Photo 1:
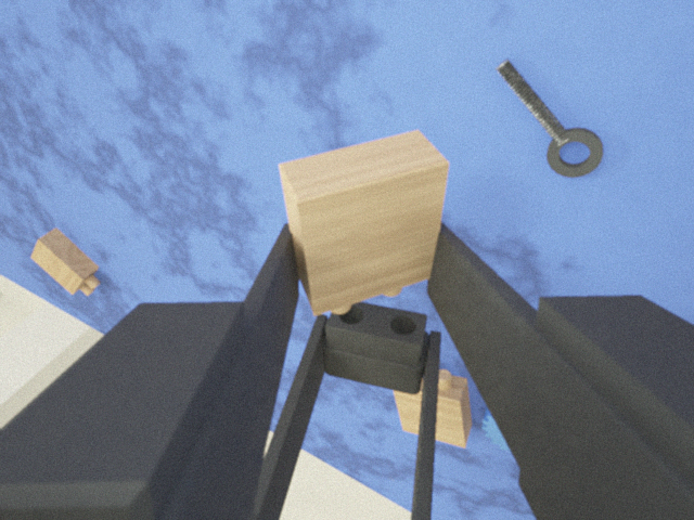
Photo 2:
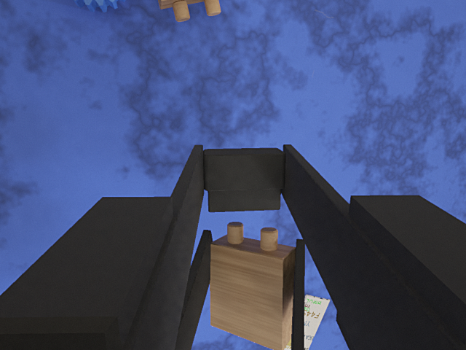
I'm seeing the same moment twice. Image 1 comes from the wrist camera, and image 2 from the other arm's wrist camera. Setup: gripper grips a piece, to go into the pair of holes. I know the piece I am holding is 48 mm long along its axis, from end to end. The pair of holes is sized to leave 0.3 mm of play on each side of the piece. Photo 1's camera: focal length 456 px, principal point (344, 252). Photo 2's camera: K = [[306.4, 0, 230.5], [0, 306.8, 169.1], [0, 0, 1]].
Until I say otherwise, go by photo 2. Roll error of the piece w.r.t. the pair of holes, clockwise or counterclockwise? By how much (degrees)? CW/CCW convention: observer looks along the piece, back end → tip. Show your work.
Across its tip, its midline runs from (228, 222) to (277, 230)
Matched to the pair of holes, that would run from (224, 227) to (278, 225)
So it's rolled about 36° counterclockwise
Answer: 36° counterclockwise
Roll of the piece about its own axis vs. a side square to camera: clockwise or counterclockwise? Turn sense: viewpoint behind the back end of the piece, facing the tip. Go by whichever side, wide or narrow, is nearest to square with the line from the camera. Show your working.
Across its tip, its midline runs from (228, 222) to (277, 230)
Square to the camera, that would run from (224, 225) to (279, 226)
So it's rolled about 28° counterclockwise
Answer: counterclockwise
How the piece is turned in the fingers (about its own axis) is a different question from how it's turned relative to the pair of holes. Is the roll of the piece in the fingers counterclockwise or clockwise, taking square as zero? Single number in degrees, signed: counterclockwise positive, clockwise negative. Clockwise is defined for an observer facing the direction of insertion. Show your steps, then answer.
Across its tip, its midline runs from (228, 222) to (277, 230)
Square in the fingers, that would run from (225, 224) to (279, 227)
So it's rolled about 19° counterclockwise
Answer: 19
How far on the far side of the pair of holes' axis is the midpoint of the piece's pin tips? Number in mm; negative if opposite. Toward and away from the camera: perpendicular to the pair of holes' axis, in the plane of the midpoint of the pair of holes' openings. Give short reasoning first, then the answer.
Photo 2: tip at (251, 226), pair of holes at (242, 206)
Photo 1: tip at (365, 296), pair of holes at (376, 319)
Let g be the gap along the axis, d the offset away from photo 2's camera, and s the offset to the right in photo 2
s ≈ 3.8 mm
In photo 2 it looks 8.7 mm out along the axis: 0.94 g - 0.33 d + 0.01 s = 8.7
In photo 1 it looks 6.7 mm out along the axis: 0.66 g + 0.75 d + 0.04 s = 6.7
Solving: g = 9.4 mm, d = 0.5 mm
Answer: 0.5
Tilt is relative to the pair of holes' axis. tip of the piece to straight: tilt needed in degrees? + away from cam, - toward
-6°
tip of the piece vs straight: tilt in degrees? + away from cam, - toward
+6°
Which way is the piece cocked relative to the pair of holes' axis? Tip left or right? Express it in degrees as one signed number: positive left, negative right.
0
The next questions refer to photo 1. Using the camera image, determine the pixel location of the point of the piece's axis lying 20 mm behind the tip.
(364, 250)
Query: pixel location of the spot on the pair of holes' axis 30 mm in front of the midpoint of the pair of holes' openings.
(379, 245)
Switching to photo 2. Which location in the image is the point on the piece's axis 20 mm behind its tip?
(251, 269)
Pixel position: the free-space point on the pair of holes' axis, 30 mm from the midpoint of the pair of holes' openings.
(242, 269)
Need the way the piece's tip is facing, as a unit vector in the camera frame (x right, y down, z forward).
[-0.01, -0.99, -0.11]
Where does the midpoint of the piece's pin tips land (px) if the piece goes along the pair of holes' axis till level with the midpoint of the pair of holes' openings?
(251, 205)
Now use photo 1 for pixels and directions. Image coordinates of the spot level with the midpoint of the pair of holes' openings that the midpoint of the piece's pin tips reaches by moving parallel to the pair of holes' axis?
(364, 317)
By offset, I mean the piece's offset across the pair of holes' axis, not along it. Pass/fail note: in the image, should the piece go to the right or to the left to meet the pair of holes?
To the right
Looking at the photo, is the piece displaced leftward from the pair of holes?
Yes
